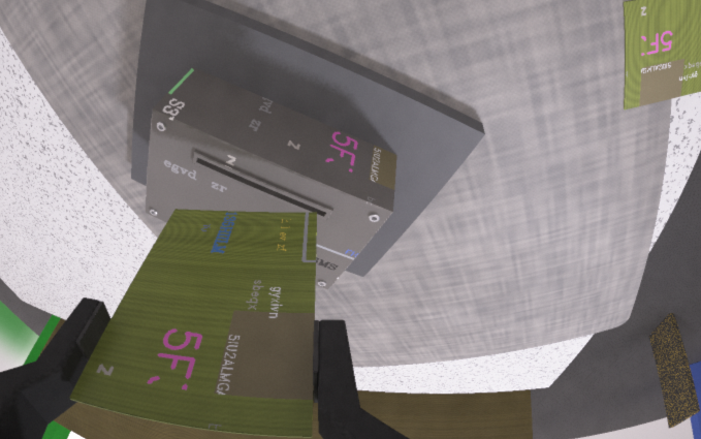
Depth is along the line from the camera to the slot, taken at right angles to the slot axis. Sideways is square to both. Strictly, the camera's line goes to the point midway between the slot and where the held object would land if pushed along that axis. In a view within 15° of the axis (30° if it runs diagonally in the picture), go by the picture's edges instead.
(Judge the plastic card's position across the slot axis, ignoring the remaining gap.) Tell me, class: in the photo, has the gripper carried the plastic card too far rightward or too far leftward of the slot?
It has carried it too far leftward.
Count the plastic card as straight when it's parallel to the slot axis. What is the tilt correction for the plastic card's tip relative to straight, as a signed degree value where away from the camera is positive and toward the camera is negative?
-18°
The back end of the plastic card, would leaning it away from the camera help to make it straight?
Yes
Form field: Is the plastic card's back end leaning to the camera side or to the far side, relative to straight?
The back end leans 18° to the camera side.
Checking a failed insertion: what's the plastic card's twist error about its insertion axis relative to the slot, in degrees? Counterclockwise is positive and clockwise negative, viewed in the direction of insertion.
23°
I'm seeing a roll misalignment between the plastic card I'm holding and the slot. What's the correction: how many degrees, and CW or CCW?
23° CW
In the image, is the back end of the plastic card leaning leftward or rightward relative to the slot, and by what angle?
Rightward, 3°
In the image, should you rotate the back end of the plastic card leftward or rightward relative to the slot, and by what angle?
Leftward, 3°
